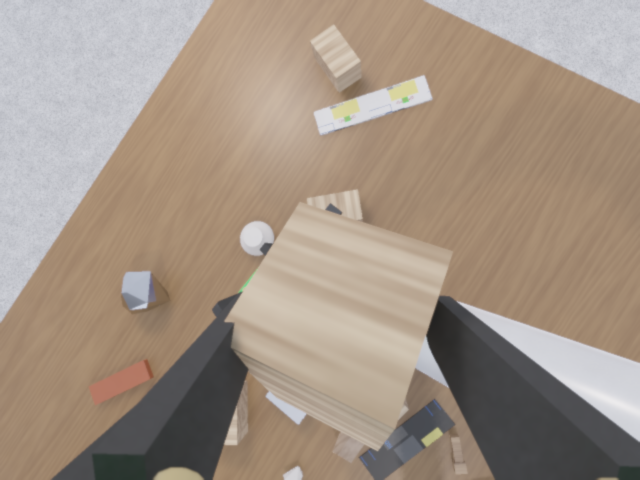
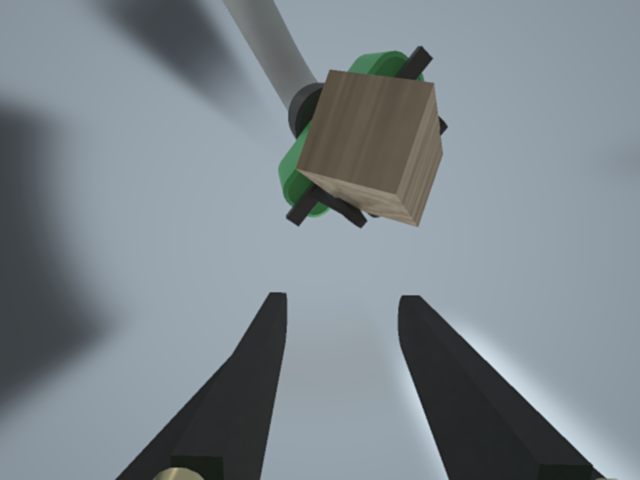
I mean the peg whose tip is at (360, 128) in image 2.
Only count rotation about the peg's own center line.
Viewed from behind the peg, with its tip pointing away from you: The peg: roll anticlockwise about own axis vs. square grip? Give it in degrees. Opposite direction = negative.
-25
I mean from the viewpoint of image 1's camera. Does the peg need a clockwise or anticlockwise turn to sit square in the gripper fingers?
Anticlockwise
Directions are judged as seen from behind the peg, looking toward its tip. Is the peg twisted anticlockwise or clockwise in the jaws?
Clockwise
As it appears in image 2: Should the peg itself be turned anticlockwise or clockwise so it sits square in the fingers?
Clockwise
